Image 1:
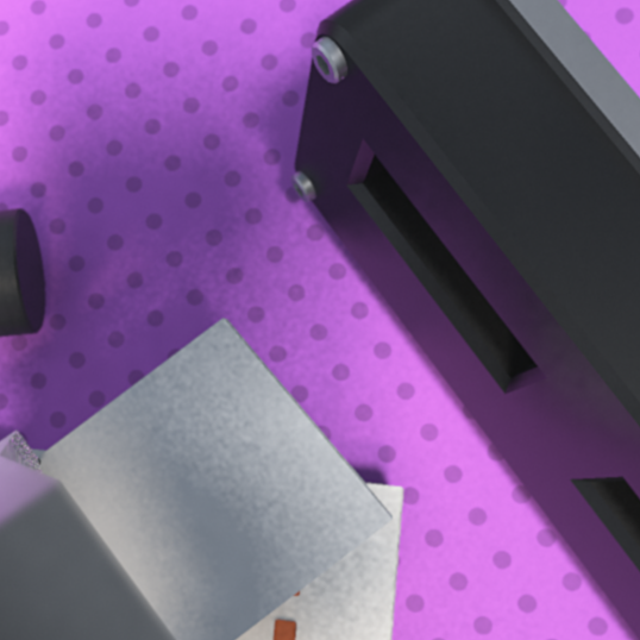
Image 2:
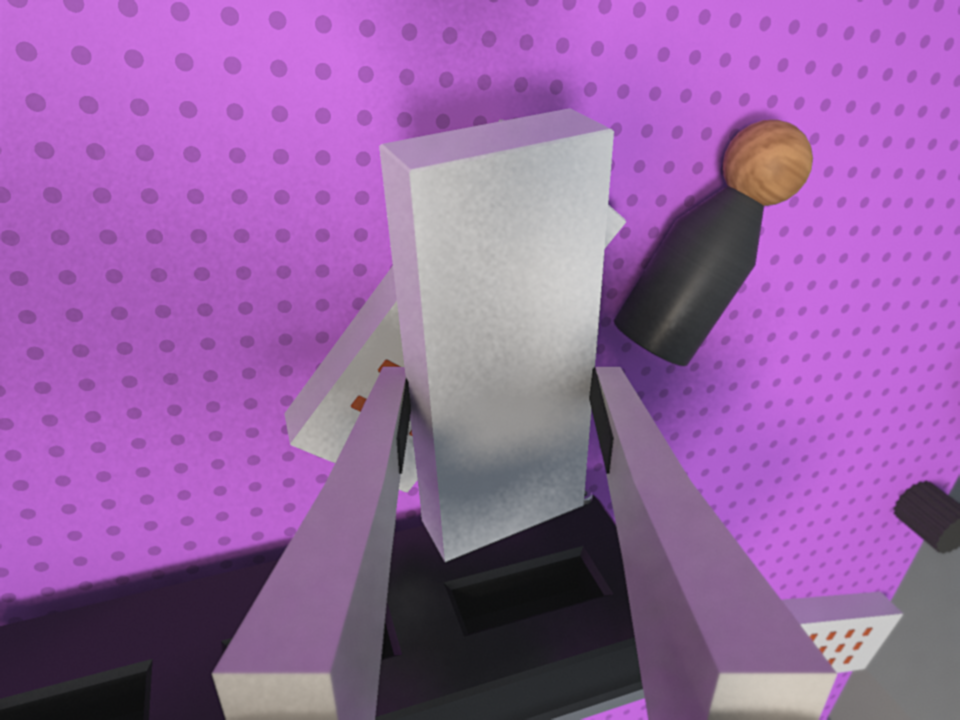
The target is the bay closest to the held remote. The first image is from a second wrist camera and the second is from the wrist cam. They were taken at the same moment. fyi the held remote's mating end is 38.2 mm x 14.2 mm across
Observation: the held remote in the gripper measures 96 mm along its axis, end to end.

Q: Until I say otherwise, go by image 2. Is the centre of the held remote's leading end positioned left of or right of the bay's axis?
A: Left

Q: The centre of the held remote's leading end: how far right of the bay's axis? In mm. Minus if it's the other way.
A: -7.1

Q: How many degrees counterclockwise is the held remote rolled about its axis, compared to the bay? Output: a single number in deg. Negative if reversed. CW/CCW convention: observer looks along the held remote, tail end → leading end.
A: 7

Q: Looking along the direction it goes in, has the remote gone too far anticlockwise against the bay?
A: Yes

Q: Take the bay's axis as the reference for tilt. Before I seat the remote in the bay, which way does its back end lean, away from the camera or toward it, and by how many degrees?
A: Toward the camera, by 5 degrees.

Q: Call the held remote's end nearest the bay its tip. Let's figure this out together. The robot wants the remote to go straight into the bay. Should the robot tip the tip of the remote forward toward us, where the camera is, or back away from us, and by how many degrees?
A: Forward toward us, 5 degrees.

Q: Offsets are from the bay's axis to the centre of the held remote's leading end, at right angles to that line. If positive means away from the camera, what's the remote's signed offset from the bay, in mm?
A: -2.8 mm

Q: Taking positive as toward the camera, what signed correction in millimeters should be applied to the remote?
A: -2.8 mm

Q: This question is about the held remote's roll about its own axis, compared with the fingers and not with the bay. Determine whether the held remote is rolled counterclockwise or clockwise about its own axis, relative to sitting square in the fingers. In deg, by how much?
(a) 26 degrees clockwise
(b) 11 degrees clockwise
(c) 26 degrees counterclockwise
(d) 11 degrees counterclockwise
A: c

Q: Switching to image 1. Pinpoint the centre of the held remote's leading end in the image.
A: [303, 423]

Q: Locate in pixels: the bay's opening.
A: [437, 272]

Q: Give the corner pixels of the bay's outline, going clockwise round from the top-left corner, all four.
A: [368, 152], [535, 370], [501, 384], [354, 189]

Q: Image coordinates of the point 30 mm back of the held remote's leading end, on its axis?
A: [147, 542]

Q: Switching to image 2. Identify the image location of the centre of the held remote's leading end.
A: [503, 513]

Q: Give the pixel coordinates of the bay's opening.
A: [527, 588]

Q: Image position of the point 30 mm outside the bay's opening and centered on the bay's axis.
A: [531, 506]

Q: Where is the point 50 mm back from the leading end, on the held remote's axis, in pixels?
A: [500, 352]

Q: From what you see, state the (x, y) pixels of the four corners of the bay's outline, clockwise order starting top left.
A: [451, 585], [580, 551], [605, 591], [468, 629]

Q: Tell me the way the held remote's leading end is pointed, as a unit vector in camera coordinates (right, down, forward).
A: [0.03, 0.81, 0.59]

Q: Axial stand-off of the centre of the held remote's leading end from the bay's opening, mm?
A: 29.7 mm

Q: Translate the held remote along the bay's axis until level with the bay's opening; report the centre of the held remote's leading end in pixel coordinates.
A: [501, 595]

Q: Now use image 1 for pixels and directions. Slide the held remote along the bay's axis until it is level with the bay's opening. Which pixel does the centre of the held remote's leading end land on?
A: [467, 312]
